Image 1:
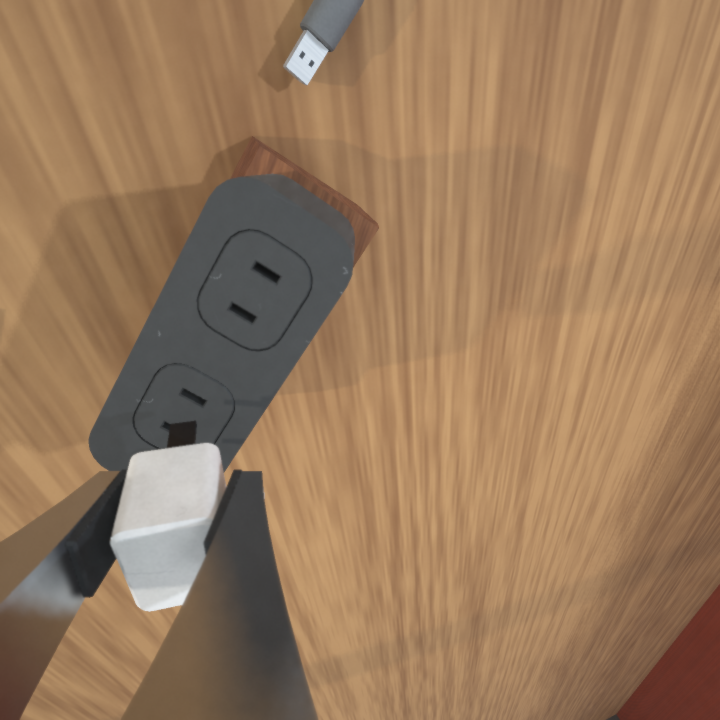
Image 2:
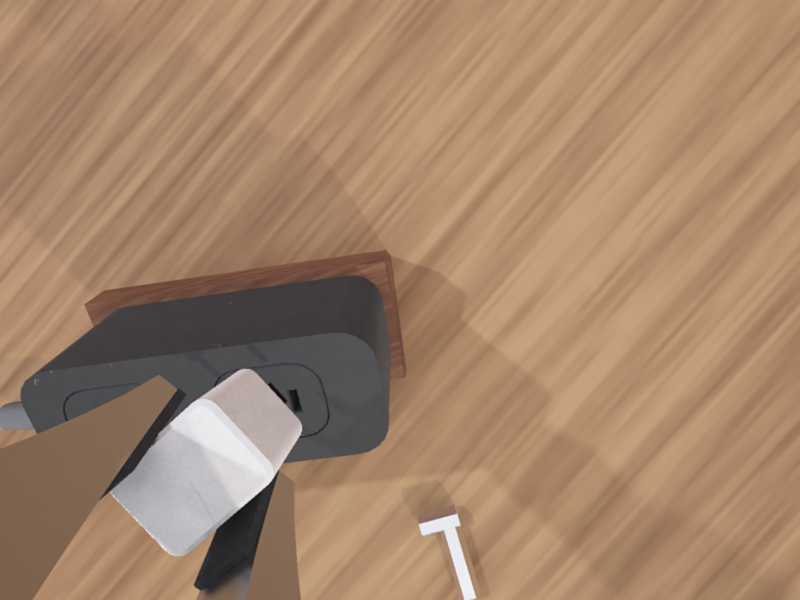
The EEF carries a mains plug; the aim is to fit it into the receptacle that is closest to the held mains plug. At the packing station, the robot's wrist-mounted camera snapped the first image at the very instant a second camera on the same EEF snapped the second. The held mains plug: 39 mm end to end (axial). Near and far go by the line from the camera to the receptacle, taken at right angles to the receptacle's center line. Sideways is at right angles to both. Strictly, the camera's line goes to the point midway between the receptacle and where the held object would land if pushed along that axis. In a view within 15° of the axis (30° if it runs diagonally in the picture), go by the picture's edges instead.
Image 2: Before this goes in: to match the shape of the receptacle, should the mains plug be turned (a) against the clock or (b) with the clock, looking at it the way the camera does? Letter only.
b

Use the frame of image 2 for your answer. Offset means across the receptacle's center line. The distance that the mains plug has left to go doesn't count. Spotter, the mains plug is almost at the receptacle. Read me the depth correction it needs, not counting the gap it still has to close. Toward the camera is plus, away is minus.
-4 mm

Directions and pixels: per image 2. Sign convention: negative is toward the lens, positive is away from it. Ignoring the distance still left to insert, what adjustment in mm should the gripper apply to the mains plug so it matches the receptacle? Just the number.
4

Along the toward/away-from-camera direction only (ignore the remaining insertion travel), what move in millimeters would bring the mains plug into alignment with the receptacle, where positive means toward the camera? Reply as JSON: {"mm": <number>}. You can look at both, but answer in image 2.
{"mm": -4}

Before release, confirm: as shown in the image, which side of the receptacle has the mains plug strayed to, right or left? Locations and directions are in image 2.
Left

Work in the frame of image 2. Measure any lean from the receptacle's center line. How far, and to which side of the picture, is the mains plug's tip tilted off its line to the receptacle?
8.9° to the right

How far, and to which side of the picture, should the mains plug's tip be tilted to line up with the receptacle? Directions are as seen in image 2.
8.9° to the left

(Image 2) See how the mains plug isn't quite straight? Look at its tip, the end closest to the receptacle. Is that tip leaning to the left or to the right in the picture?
Right

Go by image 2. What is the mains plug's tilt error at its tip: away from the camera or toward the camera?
The tip is off by 14.2° away from the camera.

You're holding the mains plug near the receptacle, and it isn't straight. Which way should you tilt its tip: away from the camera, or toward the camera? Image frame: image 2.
toward
